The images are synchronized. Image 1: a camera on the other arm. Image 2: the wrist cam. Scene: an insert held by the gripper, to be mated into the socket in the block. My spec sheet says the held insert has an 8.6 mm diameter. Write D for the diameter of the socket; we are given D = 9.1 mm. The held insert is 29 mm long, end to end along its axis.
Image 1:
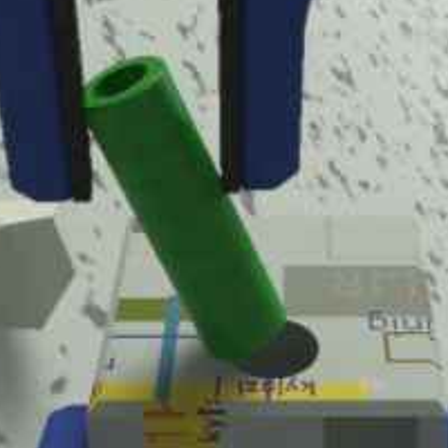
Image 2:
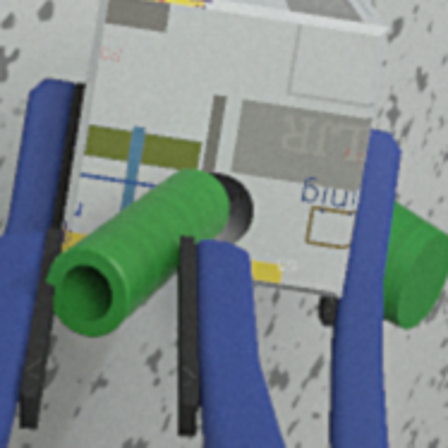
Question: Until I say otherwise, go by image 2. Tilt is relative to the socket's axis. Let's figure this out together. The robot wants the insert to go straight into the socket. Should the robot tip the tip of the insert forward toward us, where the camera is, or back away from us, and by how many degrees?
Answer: Forward toward us, 5 degrees.
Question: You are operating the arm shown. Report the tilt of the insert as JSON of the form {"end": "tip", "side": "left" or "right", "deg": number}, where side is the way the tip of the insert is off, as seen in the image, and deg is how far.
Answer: {"end": "tip", "side": "right", "deg": 21}
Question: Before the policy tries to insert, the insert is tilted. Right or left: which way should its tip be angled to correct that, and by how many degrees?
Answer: Left, 21 degrees
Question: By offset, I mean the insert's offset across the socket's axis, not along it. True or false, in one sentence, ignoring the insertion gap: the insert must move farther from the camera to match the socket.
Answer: True, it must move farther from the camera.
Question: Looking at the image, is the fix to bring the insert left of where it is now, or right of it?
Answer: The fix is to bring it right.
